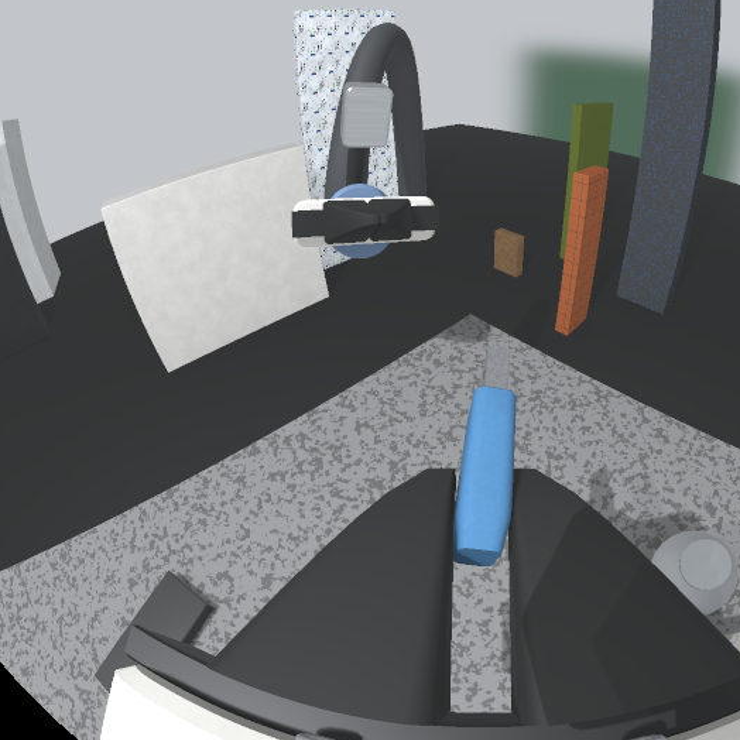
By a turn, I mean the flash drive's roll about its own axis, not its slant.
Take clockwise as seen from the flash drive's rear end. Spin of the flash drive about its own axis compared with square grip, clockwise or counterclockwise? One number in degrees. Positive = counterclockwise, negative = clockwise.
-8.7
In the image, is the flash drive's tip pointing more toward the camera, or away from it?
Away
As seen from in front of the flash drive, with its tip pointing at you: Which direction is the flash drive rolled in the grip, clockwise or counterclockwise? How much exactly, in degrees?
Counterclockwise, 8.7°
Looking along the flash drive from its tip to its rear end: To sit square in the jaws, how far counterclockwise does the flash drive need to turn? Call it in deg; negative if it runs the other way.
-8.7
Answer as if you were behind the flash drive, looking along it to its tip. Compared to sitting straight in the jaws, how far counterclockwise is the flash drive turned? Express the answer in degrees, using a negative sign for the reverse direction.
-8.7
